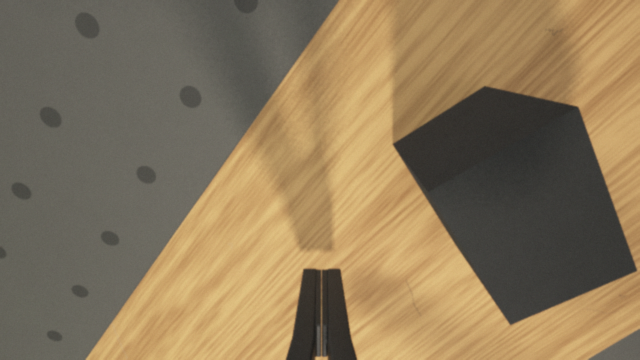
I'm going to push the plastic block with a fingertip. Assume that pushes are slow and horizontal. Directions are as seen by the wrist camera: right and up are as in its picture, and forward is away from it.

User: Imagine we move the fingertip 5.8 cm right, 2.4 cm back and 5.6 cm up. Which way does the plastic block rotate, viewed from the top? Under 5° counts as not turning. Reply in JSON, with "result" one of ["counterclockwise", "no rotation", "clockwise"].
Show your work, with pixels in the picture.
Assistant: The push goes from [321, 285] to [501, 138].
In the picture, it goes mostly right.
The center of mass is at [496, 198]. Projected to the push's height, it's at [487, 190].
The push's line passes above the center of mass.
Pushing right, above the center of mass, turns it clockwise.
Answer: {"result": "clockwise"}
